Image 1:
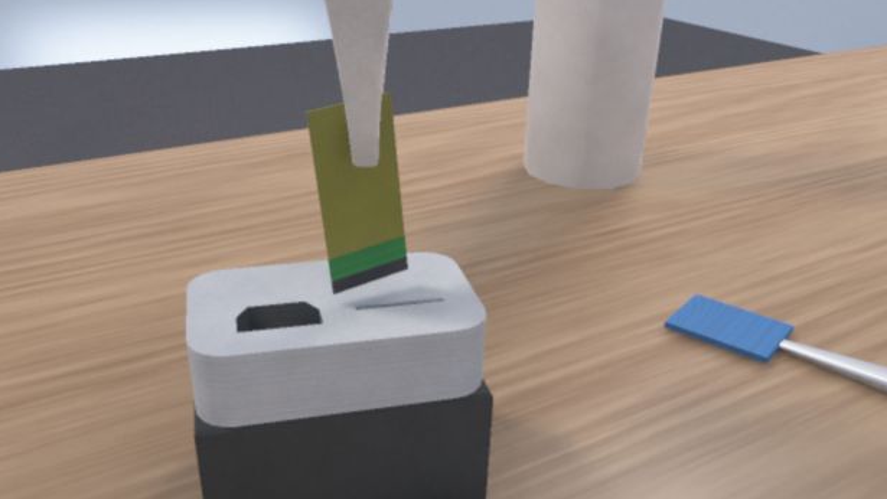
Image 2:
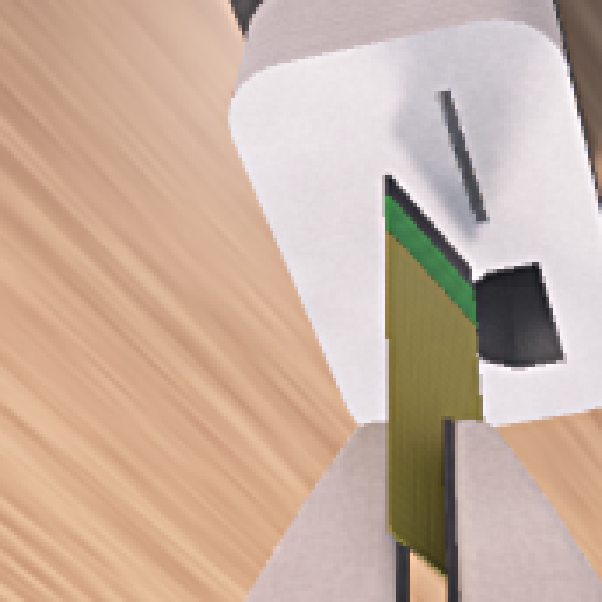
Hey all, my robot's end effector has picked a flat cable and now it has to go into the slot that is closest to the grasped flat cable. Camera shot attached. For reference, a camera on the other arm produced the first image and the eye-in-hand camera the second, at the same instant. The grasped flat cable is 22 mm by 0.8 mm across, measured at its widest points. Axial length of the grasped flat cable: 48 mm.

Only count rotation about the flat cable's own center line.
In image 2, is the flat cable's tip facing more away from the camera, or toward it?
Away

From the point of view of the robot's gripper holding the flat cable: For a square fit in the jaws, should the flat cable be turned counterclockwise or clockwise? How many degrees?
30° clockwise
